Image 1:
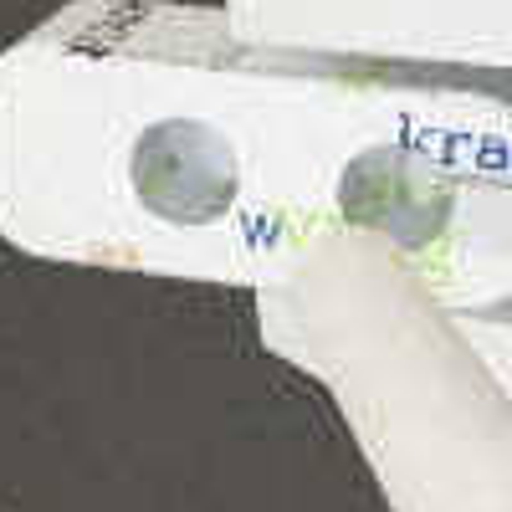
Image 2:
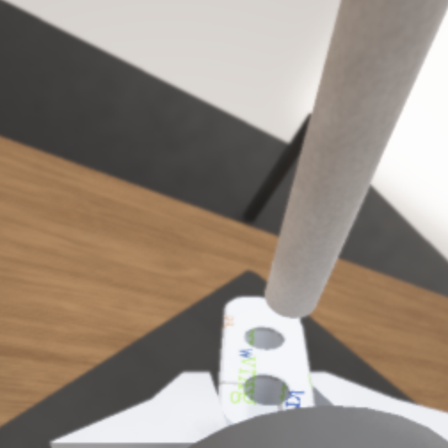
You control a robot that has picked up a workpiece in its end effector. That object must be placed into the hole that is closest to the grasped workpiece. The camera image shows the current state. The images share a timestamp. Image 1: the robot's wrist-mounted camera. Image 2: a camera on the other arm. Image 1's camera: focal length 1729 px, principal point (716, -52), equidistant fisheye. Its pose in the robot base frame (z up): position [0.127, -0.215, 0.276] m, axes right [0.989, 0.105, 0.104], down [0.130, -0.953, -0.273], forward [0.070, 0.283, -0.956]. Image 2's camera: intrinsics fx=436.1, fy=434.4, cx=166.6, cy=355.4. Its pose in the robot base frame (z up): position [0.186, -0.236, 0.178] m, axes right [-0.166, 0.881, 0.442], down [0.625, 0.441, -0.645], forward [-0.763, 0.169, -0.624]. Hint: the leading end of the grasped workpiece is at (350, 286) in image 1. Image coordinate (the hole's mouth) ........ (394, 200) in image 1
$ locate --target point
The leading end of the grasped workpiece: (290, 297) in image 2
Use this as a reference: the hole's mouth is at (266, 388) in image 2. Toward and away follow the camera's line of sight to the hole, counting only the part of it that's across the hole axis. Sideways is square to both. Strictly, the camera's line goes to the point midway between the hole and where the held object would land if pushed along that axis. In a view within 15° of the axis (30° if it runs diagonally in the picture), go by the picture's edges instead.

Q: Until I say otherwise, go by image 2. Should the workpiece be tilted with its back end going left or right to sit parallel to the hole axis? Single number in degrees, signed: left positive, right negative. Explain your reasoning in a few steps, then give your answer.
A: Leading end at (290, 297)
30 mm back along its center line: (339, 159)
If it were straight, that would be at (322, 122)
The difference has a component of 21.0 px right
At about 7.55 px/mm, that's 21.0 / 7.55 = 2.8 mm
Its back end leans asin(2.8 / 30) = 5° that way, so its leading end points left
Final answer: 5
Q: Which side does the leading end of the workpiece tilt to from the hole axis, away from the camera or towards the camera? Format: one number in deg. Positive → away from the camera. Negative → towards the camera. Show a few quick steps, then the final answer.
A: If it were straight, the workpiece would be seen about 60° from end-on
It's seen about 39° from end-on
Its back end leans 60 - 39 = 21° towards the camera, so its leading end points away from the camera
Final answer: 21
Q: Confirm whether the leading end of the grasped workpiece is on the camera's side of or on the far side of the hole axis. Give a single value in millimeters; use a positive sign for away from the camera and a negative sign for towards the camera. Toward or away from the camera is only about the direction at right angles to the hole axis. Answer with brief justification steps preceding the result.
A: Image 2: leading end at (290, 297), hole at (266, 388)
Image 1: leading end at (350, 286), hole at (394, 200)
Let g be the gap along the axis, d the offset away from image 2's camera, and s the offset to the right in image 2
s ≈ 1.7 mm
In image 2 it looks 18.0 mm out along the axis: 0.74 g + 0.67 d - 0.01 s = 18.0
In image 1 it looks -0.8 mm across the axis (right is positive): -0.99 d - 0.13 s = -0.8
Solving: g = 23.8 mm, d = 0.6 mm
Final answer: 0.6
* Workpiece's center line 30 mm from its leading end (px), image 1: (462, 468)
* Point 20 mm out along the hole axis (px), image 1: (360, 288)
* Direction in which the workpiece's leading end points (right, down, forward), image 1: [-0.41, -0.20, 0.89]
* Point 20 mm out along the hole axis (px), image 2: (278, 314)
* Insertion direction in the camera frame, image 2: [0.02, 0.78, 0.63]
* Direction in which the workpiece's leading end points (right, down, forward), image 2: [0.04, 0.48, 0.87]
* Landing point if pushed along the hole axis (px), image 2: (274, 388)
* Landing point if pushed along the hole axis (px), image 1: (392, 181)
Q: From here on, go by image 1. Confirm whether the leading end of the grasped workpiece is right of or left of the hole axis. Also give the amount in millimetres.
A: Left, 0.8 mm
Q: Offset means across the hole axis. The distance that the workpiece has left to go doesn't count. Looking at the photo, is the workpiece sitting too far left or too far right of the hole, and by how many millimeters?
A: Too far left, 0.8 mm
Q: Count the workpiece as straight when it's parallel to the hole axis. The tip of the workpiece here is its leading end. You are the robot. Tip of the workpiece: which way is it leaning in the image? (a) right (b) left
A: b
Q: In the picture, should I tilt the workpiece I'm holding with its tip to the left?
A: No
